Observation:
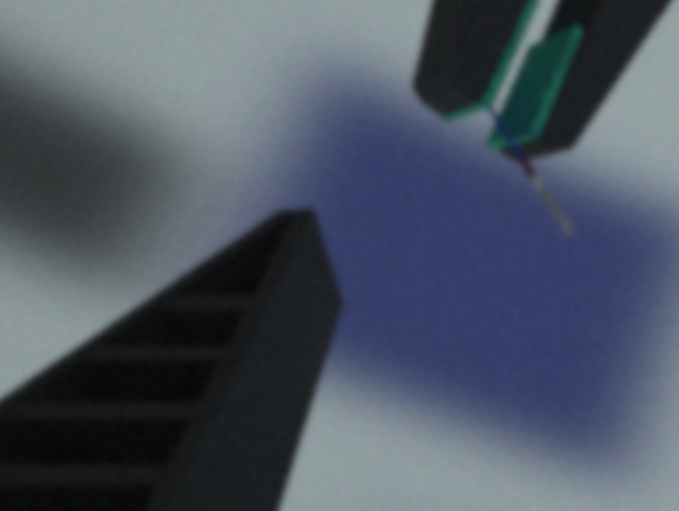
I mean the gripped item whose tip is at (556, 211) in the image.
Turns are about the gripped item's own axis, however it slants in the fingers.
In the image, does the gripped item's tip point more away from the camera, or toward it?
Toward
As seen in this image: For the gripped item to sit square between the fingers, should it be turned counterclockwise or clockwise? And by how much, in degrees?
Counterclockwise, 23°
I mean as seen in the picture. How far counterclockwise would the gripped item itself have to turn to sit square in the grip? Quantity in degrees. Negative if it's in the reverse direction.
23
